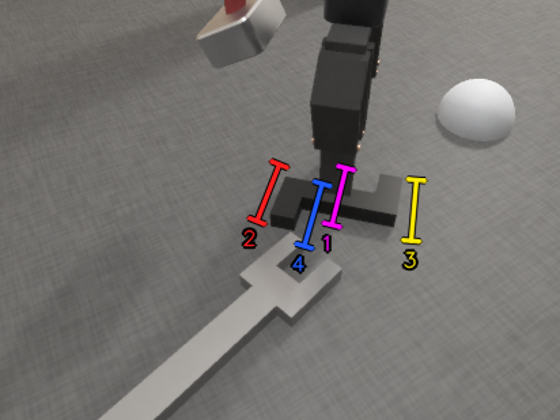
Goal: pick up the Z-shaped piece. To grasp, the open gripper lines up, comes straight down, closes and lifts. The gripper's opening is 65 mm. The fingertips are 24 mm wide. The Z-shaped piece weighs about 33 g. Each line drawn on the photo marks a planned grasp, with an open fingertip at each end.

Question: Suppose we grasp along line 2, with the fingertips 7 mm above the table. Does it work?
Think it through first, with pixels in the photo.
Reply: Open fingertips: (256, 221) and (279, 164)
Way in: clear.
The fingers overlap it by 7 mm from their tips.
They meet a corner or a slope.
That's too steep for friction to hold.
Answer: No.
